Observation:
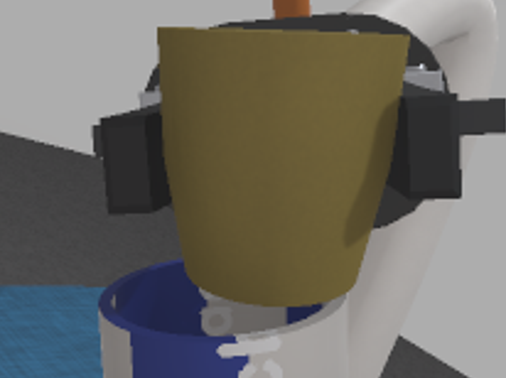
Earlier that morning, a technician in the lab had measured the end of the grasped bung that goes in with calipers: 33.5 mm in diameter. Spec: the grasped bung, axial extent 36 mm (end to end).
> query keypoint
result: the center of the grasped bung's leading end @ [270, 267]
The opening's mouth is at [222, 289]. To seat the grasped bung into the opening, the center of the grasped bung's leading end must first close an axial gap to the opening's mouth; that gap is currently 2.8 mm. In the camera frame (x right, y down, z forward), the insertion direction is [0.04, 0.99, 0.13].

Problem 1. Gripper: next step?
Tilt the grasped bung's back end 4° left and 5° away from the camera, pivoting on its leading end. Move the grasped bung 7.5 mm left and 1.5 mm towards the camera. Then guide it straight in.
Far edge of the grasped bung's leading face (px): [266, 237]
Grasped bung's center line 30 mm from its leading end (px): [279, 75]
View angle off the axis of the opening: 70°
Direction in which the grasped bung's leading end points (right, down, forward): [-0.03, 0.97, 0.22]
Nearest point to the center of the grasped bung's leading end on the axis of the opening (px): [222, 272]
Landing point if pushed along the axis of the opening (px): [271, 284]
